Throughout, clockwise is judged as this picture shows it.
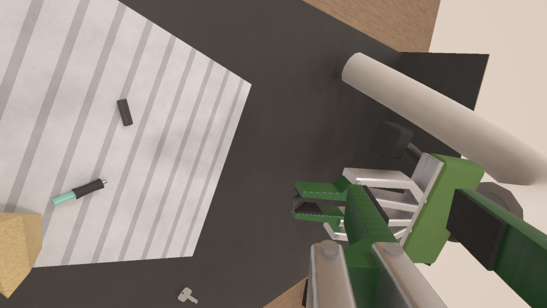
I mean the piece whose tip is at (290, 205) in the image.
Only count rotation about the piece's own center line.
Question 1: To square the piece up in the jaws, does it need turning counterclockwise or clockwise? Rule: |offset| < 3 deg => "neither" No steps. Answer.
clockwise
